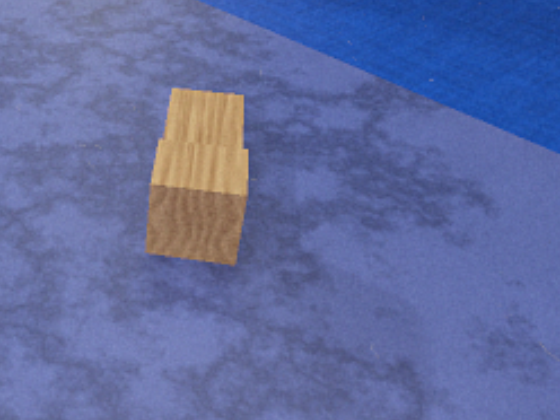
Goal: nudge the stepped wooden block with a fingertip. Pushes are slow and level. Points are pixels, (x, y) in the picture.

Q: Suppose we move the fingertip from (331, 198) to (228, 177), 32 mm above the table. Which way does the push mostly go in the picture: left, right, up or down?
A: left

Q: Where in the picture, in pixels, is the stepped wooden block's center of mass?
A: (199, 171)

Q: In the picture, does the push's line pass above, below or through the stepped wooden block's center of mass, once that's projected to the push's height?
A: Below it

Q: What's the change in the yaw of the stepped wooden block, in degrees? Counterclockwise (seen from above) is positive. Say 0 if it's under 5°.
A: -14
